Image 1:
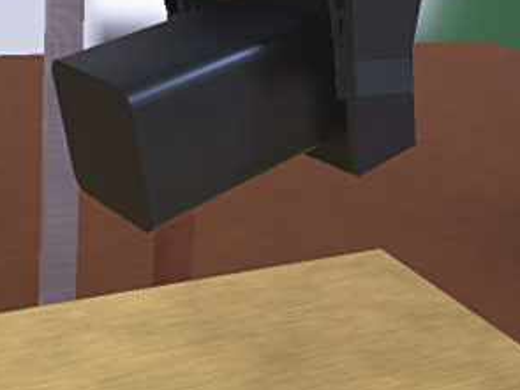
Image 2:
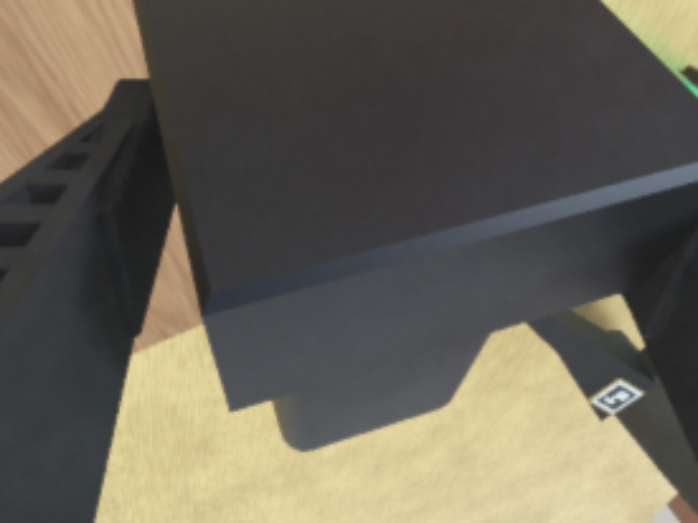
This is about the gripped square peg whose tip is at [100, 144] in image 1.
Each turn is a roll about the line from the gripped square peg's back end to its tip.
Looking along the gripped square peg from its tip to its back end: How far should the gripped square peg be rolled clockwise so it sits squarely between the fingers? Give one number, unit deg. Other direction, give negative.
-17
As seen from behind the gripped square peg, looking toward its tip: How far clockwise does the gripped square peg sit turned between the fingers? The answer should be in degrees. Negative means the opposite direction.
-17
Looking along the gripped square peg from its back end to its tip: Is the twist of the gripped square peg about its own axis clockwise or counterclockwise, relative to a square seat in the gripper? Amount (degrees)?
counterclockwise, 17 degrees
